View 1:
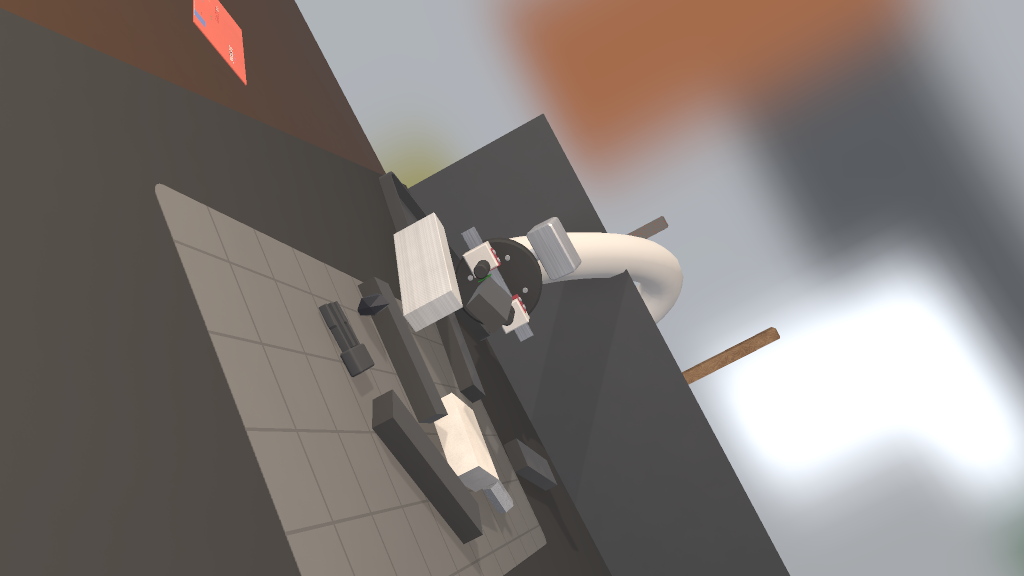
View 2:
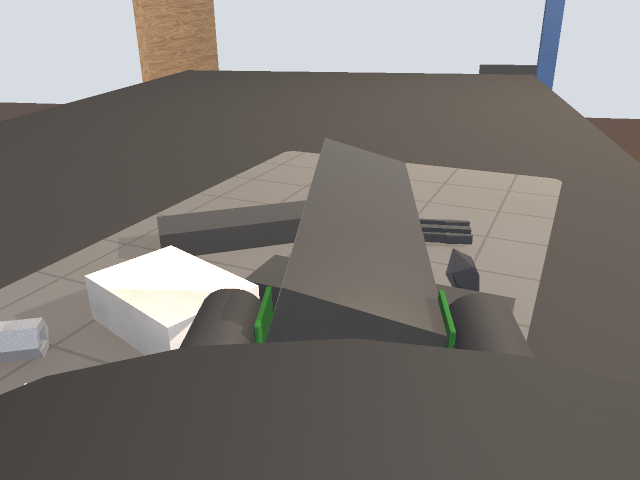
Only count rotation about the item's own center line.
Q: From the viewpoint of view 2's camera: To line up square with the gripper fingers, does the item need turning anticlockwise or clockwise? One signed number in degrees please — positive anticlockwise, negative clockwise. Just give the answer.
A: 17
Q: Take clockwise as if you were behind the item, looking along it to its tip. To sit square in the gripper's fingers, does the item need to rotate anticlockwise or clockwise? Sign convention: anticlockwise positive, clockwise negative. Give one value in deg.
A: 17
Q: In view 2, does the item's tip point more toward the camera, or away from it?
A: away
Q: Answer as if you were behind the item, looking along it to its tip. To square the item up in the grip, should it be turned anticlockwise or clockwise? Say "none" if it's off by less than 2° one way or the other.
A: anticlockwise
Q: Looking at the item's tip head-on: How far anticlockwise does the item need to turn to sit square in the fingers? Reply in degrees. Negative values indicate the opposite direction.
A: -17
